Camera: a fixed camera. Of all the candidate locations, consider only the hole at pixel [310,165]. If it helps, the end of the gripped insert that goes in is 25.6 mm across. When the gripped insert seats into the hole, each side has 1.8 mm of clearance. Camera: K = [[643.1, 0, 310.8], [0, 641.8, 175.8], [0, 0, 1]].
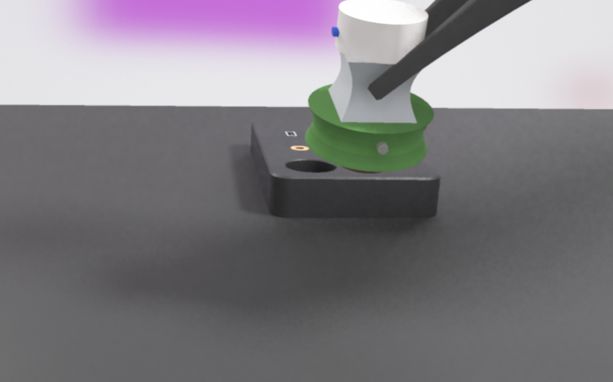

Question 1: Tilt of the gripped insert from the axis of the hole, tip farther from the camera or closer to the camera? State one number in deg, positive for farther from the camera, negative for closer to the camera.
14

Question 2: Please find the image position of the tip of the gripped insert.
[363, 158]

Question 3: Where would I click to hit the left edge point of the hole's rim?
[285, 164]

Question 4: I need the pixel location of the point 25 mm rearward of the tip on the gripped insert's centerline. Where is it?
[371, 100]

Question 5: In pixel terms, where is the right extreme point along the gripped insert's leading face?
[393, 161]

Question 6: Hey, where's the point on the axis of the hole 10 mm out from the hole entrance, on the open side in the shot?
[311, 148]

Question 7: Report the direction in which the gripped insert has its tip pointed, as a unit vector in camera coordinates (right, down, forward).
[-0.08, 0.86, 0.50]

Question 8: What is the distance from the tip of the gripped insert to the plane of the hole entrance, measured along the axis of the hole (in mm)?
32.0

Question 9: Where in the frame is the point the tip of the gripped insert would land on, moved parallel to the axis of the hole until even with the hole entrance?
[357, 233]

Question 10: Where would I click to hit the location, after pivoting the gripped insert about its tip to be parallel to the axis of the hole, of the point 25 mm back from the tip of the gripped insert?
[368, 95]
